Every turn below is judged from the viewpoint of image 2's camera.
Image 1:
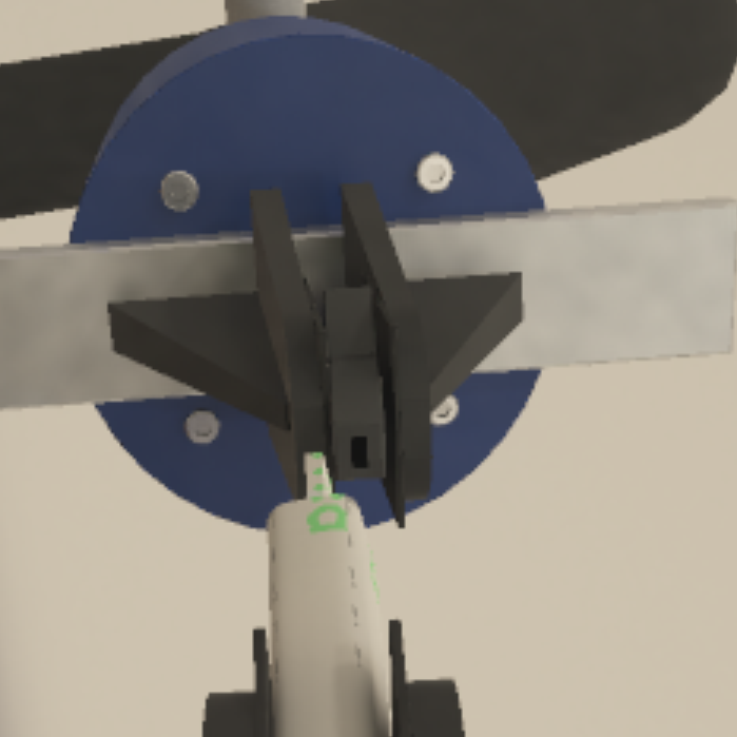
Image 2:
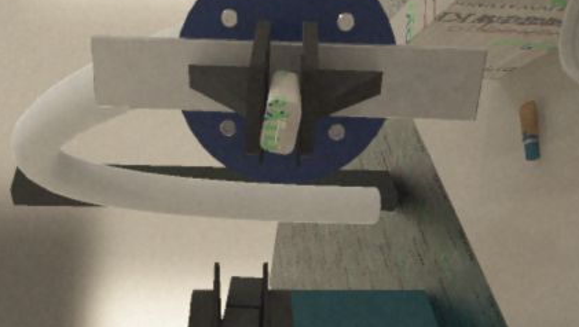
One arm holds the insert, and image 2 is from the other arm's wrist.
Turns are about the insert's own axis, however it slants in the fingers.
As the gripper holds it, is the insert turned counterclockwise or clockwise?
clockwise
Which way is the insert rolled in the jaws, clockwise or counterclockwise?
clockwise
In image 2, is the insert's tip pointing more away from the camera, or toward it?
toward
